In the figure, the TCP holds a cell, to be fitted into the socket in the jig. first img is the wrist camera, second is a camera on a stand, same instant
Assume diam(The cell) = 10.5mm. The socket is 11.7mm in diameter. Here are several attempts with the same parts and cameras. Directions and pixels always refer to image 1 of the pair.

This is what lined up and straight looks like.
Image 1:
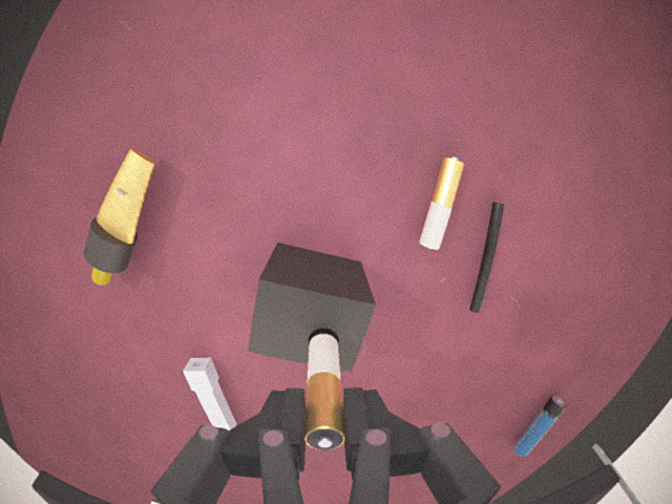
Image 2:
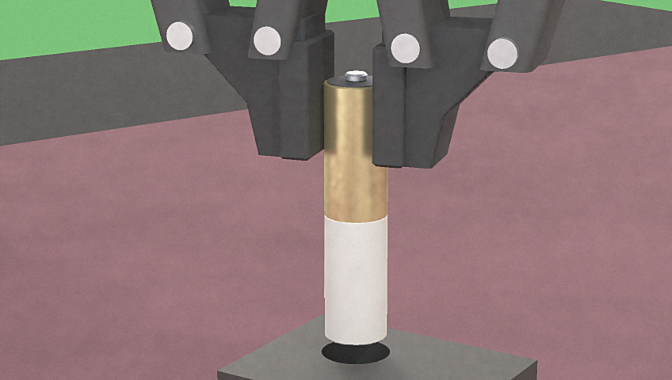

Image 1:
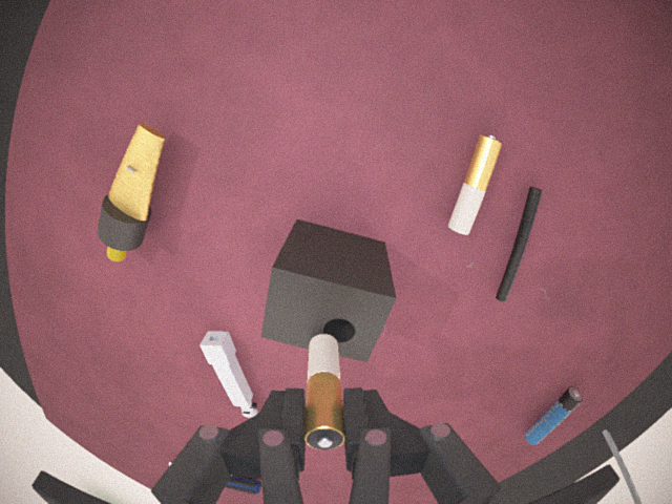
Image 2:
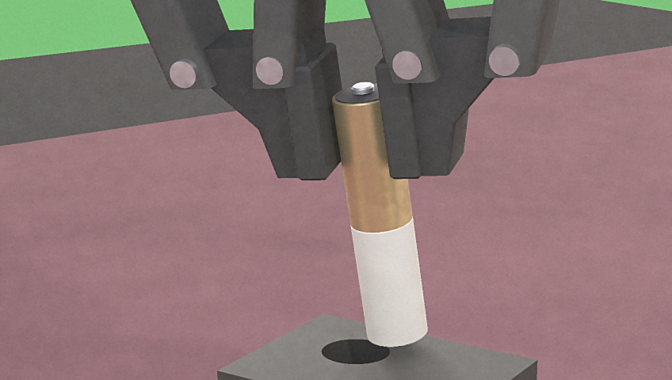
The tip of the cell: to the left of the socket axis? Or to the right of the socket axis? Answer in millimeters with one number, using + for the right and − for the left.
-5

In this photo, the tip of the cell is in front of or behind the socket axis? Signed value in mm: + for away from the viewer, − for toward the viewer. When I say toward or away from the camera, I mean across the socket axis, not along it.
6

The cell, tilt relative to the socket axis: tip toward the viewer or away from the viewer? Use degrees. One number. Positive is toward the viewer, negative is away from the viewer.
-9
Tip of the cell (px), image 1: (323, 345)

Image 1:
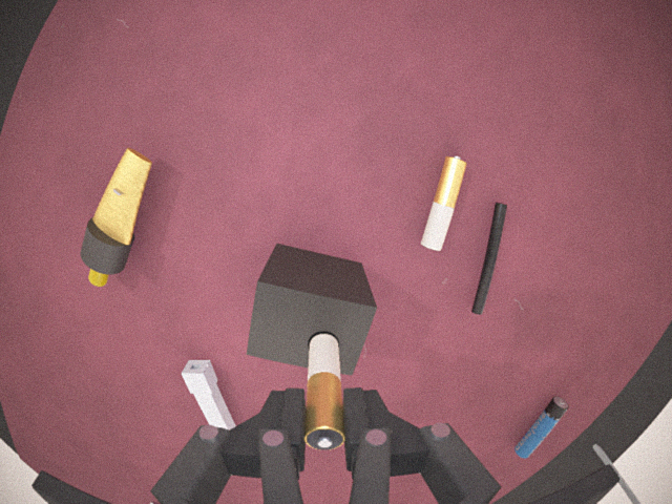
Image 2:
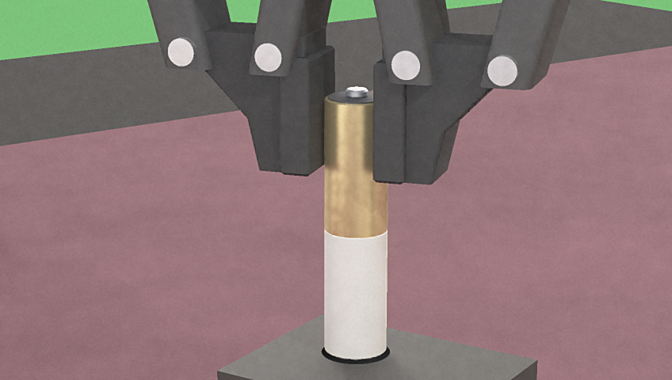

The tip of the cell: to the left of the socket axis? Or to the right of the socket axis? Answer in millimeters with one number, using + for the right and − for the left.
0

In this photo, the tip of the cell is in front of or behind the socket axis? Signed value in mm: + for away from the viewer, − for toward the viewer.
0

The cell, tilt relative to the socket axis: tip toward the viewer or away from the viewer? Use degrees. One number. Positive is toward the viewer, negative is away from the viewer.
0
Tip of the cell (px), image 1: (324, 345)

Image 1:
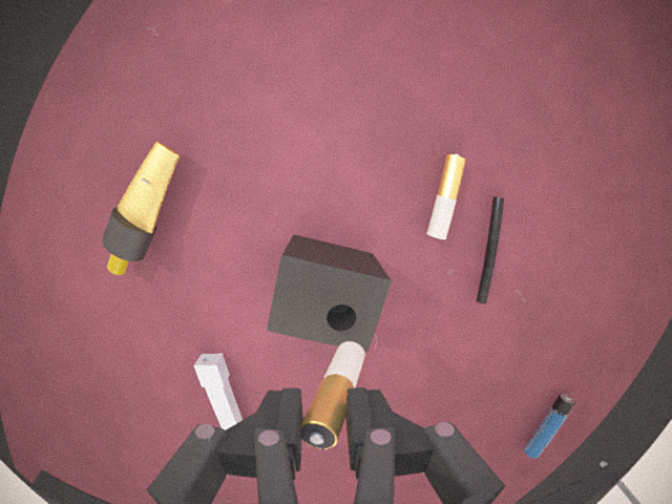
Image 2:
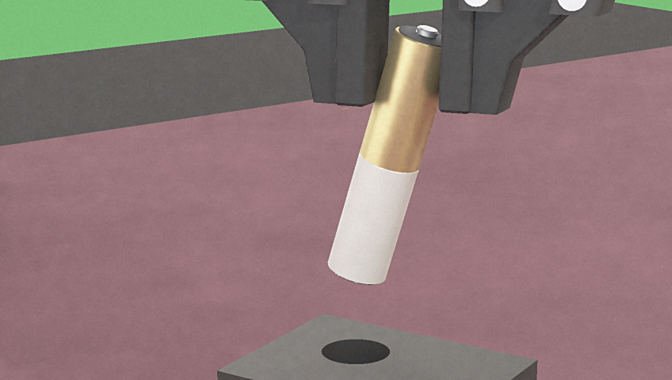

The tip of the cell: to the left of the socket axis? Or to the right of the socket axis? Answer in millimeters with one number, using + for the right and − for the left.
2

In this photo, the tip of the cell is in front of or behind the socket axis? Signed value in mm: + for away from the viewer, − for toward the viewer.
10

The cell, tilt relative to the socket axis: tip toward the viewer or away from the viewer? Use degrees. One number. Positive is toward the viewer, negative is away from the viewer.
-3
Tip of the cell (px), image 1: (351, 353)
